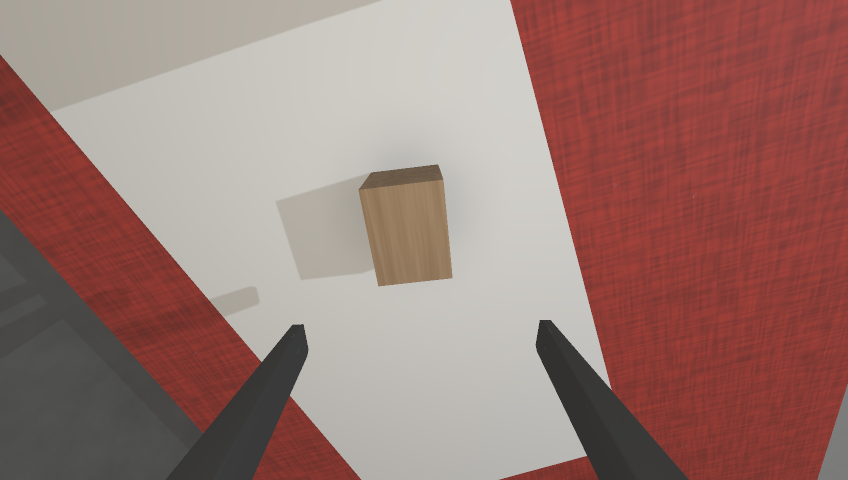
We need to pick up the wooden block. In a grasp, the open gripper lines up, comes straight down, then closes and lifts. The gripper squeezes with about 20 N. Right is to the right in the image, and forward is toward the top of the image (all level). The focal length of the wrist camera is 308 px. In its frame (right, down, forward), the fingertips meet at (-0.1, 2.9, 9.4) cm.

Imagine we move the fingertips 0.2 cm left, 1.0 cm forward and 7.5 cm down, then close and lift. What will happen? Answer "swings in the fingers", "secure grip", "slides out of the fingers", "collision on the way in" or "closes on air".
secure grip

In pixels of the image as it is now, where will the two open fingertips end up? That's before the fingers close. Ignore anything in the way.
(347, 222) and (484, 220)

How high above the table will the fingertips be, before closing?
2.6 cm

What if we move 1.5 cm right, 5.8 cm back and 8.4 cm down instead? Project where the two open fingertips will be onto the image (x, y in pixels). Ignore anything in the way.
(389, 318) and (501, 316)

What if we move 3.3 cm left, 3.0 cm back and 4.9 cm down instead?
(281, 318) and (426, 316)

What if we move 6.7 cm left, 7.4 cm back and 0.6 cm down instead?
(176, 470) and (347, 466)

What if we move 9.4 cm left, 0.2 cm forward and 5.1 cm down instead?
(133, 259) and (291, 256)
